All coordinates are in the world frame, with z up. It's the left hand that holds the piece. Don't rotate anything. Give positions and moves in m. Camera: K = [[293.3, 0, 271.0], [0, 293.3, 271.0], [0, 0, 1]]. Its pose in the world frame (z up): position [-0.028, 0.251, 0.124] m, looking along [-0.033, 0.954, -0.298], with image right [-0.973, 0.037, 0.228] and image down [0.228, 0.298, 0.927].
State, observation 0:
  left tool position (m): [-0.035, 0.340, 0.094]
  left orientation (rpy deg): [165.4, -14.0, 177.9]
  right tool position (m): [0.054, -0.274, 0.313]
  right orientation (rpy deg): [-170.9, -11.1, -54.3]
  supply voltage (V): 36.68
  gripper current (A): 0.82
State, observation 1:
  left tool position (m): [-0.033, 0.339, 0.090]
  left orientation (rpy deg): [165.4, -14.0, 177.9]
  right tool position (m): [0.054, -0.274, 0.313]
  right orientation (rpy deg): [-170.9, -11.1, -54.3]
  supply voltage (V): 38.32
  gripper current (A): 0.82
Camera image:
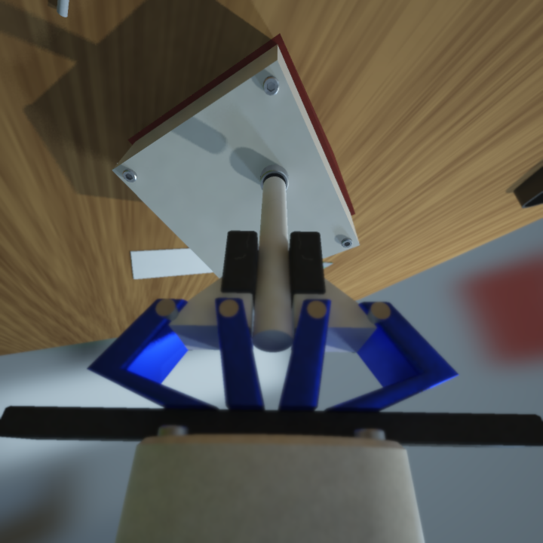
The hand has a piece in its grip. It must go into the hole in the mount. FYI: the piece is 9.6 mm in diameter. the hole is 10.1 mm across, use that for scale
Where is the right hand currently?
[0.054, -0.274, 0.313]
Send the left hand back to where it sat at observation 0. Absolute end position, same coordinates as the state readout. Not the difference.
[-0.035, 0.340, 0.094]
